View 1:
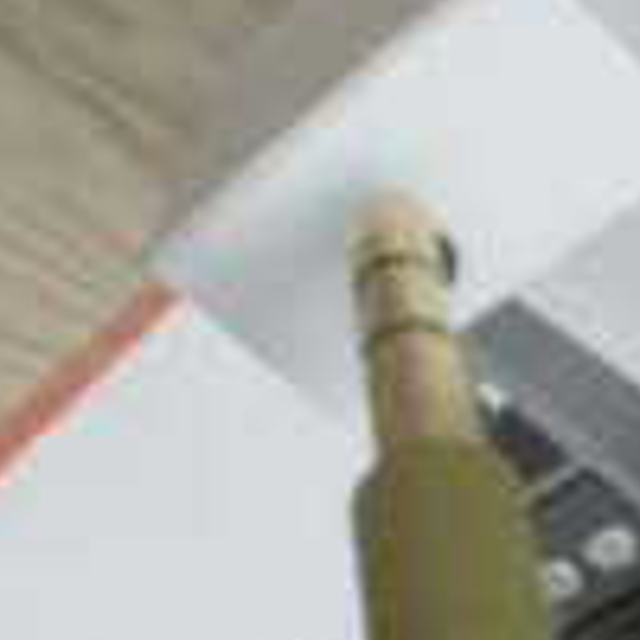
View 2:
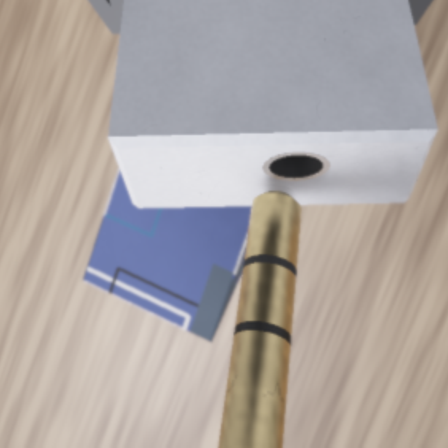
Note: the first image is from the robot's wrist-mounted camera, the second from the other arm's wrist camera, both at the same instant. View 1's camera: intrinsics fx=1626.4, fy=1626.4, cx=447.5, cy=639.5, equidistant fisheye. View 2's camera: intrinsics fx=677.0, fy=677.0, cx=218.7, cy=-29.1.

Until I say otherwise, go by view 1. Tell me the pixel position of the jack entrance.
(412, 261)
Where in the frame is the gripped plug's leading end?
(386, 222)
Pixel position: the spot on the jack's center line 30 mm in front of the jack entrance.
(354, 540)
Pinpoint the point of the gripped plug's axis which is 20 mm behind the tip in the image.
(417, 395)
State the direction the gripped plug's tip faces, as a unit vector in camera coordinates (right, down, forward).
[-0.12, -0.73, 0.68]
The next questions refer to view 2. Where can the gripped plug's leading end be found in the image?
(277, 200)
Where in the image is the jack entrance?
(296, 166)
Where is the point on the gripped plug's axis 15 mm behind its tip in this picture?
(264, 319)
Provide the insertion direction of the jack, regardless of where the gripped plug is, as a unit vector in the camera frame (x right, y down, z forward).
[0.00, -0.76, 0.65]
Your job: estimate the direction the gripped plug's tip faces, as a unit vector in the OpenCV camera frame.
[0.16, -0.65, 0.75]
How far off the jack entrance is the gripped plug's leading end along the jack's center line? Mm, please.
2.4 mm
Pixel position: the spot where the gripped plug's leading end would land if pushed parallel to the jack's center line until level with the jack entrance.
(276, 181)
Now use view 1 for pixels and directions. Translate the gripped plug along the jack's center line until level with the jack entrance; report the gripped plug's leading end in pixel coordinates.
(391, 204)
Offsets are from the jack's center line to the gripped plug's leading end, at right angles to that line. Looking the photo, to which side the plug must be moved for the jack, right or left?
Right
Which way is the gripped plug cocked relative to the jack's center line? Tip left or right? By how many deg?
12 degrees left
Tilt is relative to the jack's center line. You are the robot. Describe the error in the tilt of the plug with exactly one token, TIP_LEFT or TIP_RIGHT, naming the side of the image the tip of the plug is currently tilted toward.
TIP_LEFT
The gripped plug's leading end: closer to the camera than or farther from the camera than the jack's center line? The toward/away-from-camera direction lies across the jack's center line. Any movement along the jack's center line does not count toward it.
Closer
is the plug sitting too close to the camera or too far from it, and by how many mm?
too close to the camera, 4.5 mm
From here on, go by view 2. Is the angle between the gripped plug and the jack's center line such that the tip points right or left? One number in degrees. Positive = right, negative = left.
8
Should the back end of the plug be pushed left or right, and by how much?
Right, 8°
